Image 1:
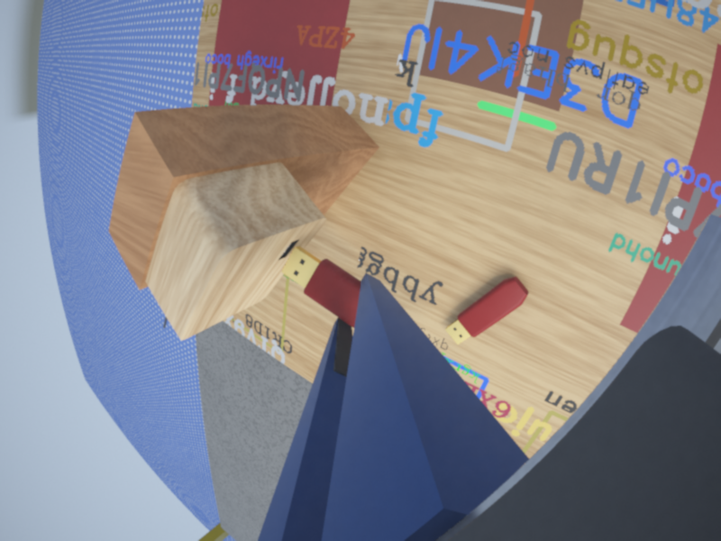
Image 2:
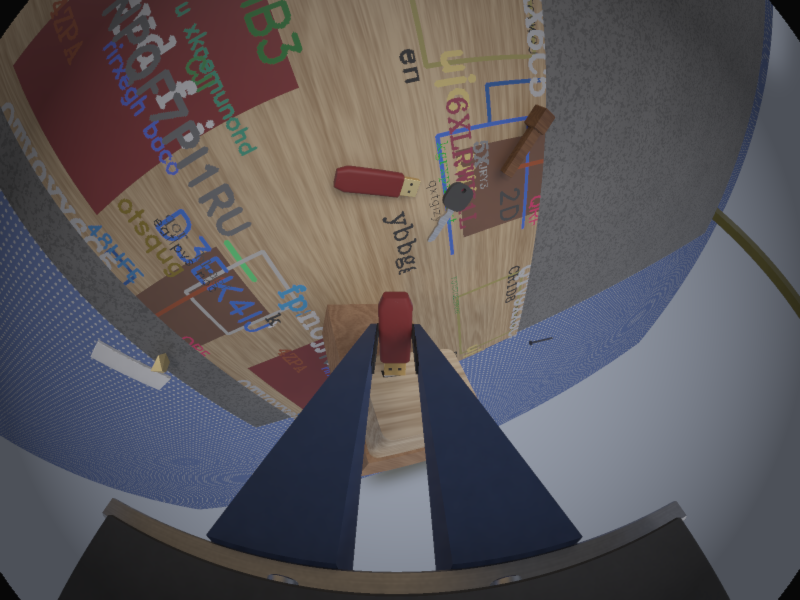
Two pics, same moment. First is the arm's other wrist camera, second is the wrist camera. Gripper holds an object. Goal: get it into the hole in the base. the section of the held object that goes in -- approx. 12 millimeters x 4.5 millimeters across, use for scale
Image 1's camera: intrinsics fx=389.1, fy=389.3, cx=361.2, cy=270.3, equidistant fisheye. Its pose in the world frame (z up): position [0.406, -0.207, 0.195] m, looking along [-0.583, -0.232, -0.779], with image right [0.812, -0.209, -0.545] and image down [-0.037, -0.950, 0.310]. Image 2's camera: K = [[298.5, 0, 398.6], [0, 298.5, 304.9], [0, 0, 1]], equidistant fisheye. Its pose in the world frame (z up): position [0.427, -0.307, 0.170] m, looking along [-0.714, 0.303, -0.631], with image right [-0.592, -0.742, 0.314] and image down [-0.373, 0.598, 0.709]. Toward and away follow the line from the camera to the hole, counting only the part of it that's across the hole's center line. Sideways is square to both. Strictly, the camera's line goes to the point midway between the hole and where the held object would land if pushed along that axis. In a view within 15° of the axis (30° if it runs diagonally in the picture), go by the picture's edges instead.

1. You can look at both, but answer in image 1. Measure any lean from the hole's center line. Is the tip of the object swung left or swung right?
It's swung left.

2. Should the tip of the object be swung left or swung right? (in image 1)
It should be swung right.

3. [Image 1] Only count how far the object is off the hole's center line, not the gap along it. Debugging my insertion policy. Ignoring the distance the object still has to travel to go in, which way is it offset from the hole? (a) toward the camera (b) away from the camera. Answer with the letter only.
a

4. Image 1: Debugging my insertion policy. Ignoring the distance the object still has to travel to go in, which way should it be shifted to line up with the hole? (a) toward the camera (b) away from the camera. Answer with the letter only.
b

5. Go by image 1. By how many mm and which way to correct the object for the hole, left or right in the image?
2 mm right

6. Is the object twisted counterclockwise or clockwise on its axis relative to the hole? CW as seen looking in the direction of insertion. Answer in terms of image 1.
Clockwise
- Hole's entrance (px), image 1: (288, 249)
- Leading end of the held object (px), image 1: (290, 258)
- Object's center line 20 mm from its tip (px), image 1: (331, 286)
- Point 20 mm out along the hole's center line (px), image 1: (318, 288)
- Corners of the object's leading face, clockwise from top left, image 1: (294, 246), (299, 245), (285, 270), (280, 272)
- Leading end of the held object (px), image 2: (394, 372)
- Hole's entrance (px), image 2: (391, 373)
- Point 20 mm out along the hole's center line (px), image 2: (402, 352)
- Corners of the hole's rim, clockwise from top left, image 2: (380, 370), (400, 368), (402, 375), (383, 377)
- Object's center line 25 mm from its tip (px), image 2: (395, 340)
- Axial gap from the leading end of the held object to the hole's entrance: 4 mm
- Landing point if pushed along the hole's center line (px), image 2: (393, 376)
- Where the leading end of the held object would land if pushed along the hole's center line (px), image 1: (284, 251)
